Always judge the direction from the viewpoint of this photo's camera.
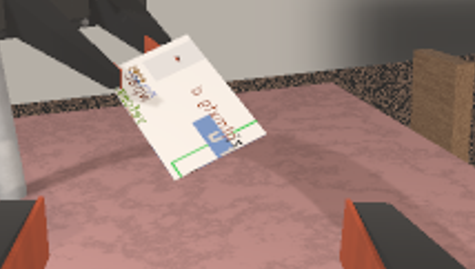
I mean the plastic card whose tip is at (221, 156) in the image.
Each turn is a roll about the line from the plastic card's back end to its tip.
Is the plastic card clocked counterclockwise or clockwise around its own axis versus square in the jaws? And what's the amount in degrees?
counterclockwise, 19°
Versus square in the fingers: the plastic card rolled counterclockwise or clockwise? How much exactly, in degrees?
counterclockwise, 19°
